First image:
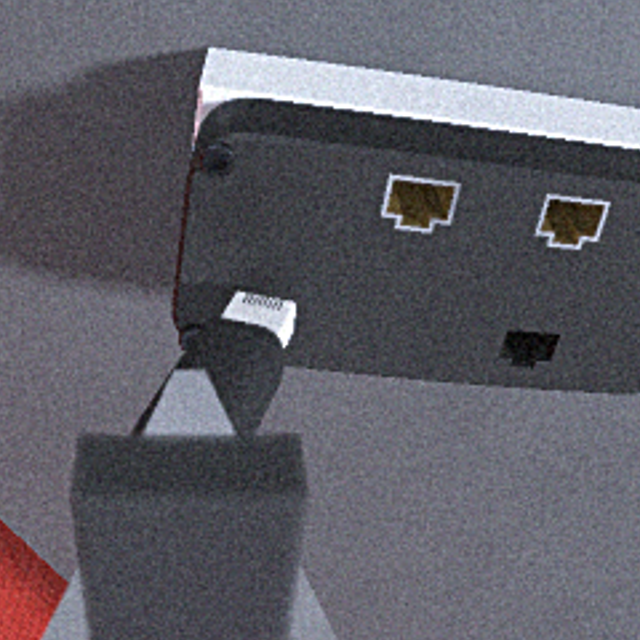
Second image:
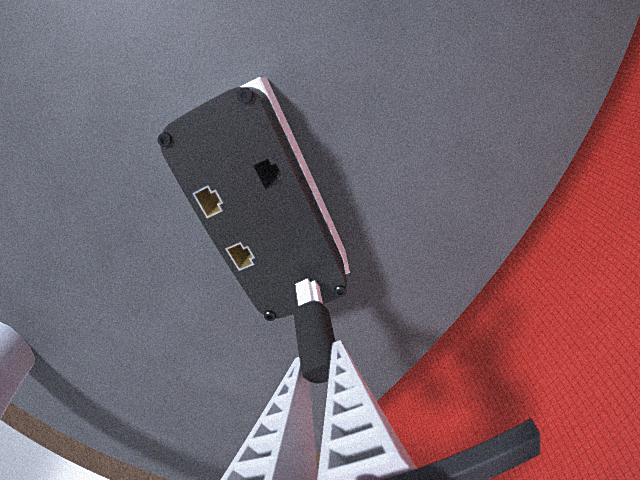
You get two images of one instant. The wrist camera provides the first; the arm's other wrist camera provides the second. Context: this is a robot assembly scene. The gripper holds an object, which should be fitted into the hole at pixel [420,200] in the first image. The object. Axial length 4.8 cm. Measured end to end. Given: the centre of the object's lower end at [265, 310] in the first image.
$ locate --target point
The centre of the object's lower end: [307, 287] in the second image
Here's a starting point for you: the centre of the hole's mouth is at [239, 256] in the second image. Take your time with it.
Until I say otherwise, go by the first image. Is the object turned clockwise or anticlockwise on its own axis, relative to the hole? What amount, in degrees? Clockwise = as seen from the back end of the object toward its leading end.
anticlockwise, 6°
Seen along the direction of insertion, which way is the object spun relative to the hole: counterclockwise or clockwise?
It's spun counterclockwise.
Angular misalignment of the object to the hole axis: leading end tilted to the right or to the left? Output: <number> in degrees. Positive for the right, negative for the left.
+15
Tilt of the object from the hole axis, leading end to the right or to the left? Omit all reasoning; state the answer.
right
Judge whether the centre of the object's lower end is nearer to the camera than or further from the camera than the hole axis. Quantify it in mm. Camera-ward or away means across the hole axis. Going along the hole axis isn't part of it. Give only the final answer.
further, 16.6 mm
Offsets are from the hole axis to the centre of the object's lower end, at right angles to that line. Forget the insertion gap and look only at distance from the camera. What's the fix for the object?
Move it toward the camera.
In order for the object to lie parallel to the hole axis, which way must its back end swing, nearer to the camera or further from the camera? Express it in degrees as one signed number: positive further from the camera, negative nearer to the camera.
+4
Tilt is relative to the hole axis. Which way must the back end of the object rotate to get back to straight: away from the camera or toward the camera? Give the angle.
Away from the camera, 4°
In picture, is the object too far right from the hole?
No
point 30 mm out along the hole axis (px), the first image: [446, 283]
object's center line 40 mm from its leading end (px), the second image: [319, 358]
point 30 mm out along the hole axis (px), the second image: [227, 292]
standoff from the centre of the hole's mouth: 6.3 mm
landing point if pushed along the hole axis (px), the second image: [307, 280]
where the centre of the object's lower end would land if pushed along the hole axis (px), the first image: [266, 293]
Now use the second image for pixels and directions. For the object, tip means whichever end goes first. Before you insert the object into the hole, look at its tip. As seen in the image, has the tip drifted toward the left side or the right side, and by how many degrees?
The left side, 9 degrees
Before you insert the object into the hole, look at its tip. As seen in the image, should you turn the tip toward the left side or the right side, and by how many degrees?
The right side, 9 degrees
